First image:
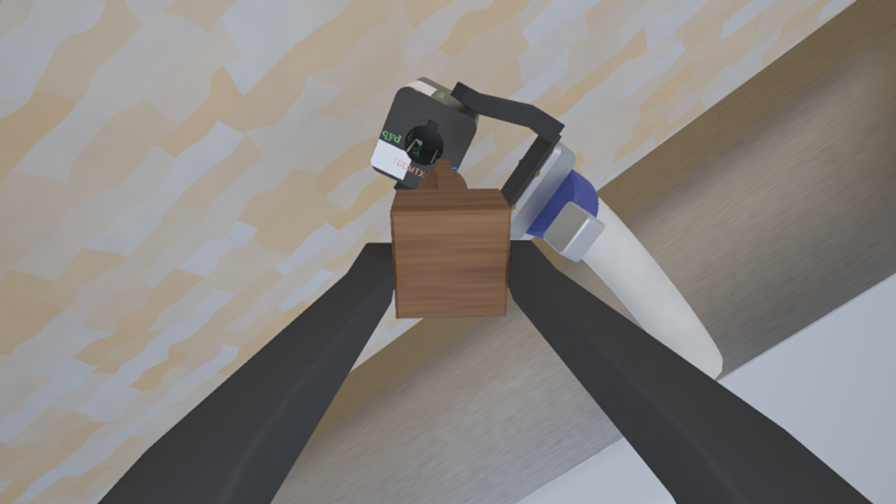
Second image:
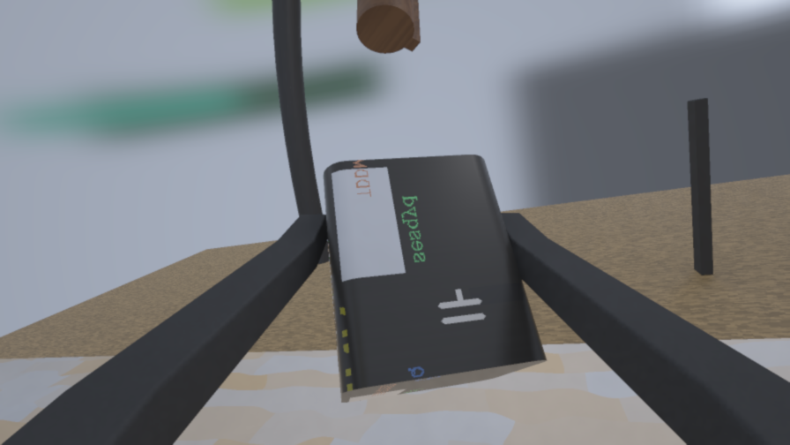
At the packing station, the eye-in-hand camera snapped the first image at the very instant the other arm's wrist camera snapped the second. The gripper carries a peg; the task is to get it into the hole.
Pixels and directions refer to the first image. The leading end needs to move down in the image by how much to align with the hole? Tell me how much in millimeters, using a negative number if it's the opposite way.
-7

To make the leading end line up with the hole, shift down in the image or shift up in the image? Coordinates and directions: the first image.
Up

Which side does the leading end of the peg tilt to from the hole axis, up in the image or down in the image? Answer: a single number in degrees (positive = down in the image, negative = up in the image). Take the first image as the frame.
5

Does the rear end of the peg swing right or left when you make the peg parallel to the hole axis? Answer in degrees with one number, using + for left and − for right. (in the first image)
8

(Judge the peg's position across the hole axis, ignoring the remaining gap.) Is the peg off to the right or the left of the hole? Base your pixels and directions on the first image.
It's off to the right.

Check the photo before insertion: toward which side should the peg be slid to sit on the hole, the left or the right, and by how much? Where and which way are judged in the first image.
The left, 18 mm

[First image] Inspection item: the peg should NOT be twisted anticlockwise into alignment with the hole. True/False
True

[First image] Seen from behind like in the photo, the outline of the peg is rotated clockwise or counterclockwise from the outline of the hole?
counterclockwise
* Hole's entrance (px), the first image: [423, 145]
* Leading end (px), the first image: [442, 192]
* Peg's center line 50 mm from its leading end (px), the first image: [446, 225]
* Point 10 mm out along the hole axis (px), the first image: [421, 149]
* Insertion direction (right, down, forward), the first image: [0.09, -0.44, 0.89]
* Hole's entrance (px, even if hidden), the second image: [400, 197]
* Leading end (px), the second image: [385, 30]
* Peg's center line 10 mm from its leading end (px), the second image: [385, 13]
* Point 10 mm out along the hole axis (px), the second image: [396, 174]
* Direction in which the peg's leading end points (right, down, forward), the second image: [0.01, 0.92, -0.39]
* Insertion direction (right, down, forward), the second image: [0.15, 0.88, -0.44]
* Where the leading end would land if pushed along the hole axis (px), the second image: [413, 166]
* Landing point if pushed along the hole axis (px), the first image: [454, 157]

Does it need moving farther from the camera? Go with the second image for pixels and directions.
Yes.

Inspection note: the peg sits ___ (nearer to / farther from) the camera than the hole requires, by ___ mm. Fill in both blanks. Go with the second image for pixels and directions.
Nearer to, 18 mm
